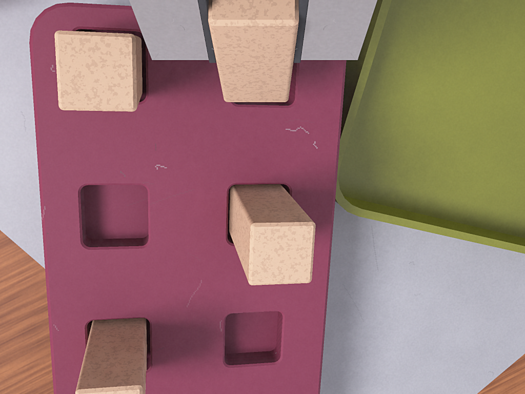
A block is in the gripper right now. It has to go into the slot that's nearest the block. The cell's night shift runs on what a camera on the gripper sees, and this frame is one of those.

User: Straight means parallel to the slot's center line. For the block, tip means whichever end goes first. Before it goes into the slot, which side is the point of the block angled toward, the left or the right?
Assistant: It's angled toward the right.

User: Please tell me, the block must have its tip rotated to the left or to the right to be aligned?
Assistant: To the left.

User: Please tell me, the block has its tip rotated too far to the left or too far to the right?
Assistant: Too far to the right.

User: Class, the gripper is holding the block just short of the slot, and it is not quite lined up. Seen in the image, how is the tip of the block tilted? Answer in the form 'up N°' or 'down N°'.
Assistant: down 26°

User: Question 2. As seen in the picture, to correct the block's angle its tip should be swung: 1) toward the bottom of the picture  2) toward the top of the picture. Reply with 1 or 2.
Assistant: 2

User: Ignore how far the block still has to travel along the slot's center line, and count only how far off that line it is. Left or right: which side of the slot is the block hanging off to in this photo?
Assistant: left

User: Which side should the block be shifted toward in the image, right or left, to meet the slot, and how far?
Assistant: Right, 4.5 mm
